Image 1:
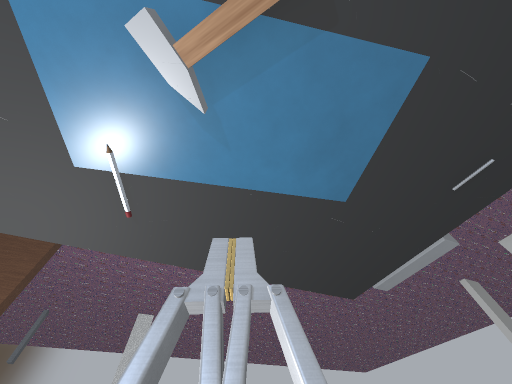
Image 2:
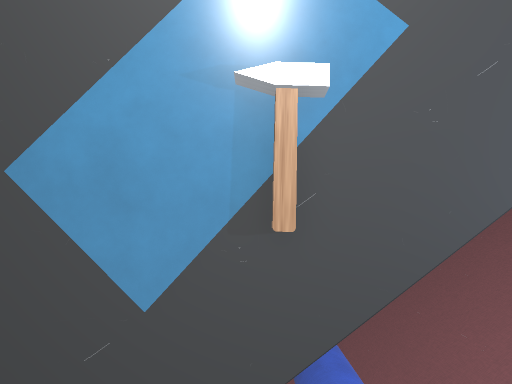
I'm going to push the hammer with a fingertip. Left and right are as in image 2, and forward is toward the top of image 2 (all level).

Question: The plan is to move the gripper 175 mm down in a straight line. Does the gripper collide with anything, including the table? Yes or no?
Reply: No
